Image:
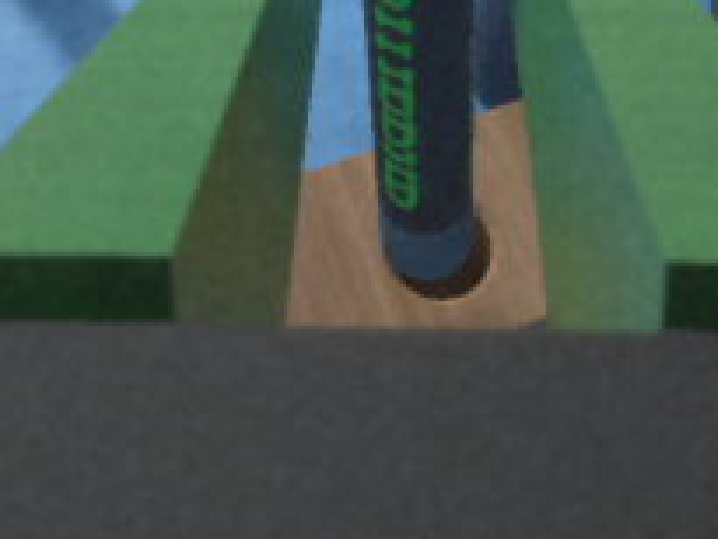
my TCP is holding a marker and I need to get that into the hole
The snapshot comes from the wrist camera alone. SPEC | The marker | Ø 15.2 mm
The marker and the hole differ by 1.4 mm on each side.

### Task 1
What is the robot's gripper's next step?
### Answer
Swing the marker's back end 2° toward the camera, pivoting on its bottom. Move the marker 3 mm right and 3 mm away from the camera. Then slide it straight in.
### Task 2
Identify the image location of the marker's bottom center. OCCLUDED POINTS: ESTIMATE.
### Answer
[425, 238]
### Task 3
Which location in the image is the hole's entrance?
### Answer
[440, 244]
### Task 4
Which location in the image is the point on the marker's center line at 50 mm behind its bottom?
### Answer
[420, 51]
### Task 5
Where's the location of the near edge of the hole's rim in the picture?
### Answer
[439, 297]
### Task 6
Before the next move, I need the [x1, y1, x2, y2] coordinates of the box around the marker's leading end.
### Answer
[386, 201, 465, 277]
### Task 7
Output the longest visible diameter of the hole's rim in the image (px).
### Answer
105 px
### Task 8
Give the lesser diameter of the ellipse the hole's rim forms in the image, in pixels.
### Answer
101 px
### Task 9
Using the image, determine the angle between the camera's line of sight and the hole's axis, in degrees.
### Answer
26°
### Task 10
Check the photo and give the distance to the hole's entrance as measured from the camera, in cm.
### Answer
21.5 cm
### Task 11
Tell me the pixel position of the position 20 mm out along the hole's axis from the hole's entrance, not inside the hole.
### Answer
[441, 185]
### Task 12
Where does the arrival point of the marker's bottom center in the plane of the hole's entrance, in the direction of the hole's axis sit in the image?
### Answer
[425, 262]
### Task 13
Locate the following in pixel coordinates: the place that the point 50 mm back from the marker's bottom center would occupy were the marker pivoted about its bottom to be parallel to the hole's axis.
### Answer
[427, 64]
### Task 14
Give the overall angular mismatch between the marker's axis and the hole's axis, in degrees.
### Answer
3°
